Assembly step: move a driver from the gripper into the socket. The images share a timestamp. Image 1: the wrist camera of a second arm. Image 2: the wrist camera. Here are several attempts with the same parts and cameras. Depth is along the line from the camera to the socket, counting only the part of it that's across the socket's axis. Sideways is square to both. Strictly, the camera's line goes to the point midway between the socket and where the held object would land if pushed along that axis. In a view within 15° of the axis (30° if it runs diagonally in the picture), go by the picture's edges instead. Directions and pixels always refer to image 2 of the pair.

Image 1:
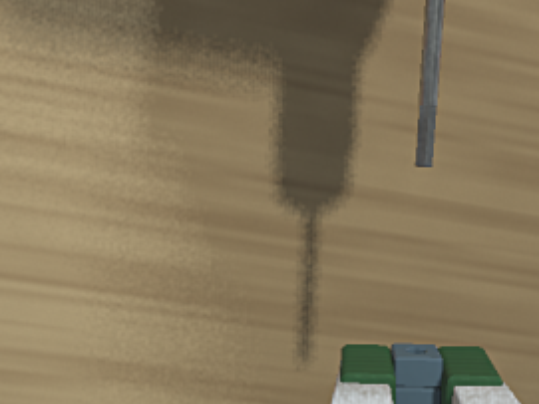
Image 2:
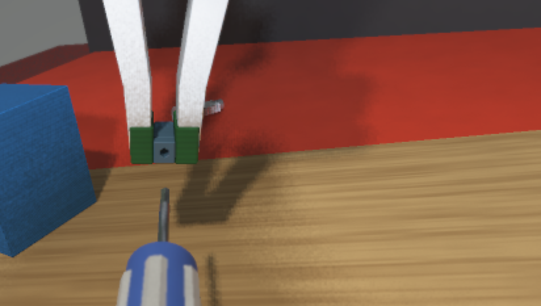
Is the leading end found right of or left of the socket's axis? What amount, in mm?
left, 0.2 mm
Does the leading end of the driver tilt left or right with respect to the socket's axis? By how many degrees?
right, 2 deg

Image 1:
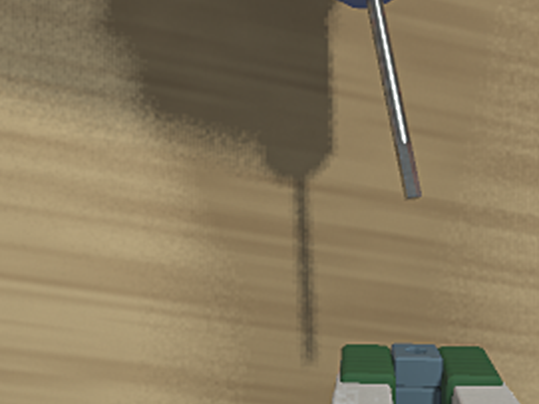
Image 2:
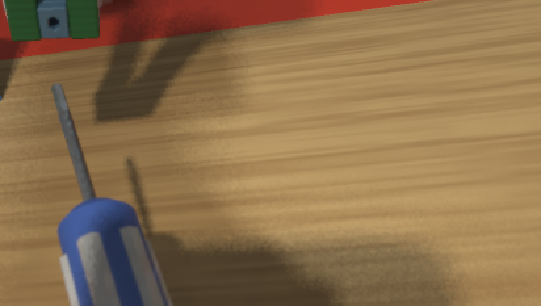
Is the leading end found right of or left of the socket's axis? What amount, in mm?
right, 1.8 mm
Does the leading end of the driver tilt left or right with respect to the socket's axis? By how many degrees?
left, 14 deg

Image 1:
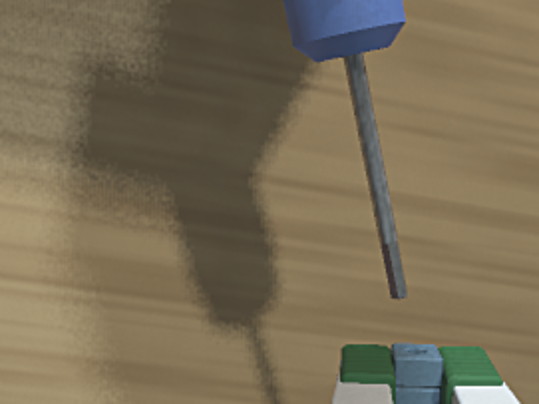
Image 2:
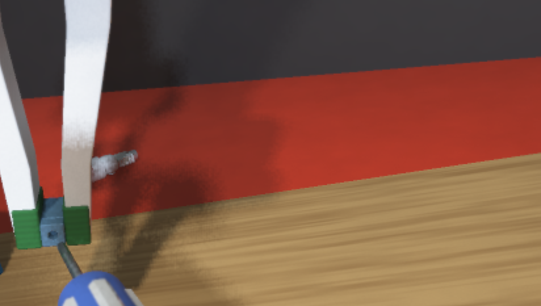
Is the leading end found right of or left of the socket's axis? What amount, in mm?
right, 3.0 mm
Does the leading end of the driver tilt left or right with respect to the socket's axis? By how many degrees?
left, 11 deg

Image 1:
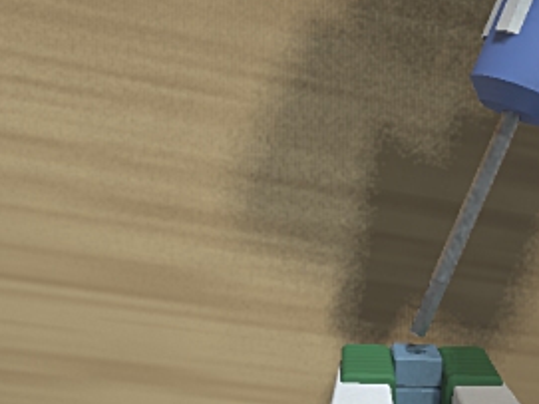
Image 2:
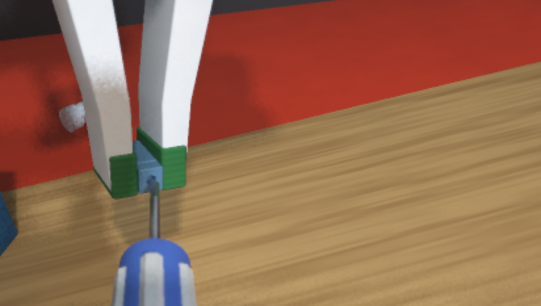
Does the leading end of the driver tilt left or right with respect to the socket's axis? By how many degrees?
right, 17 deg
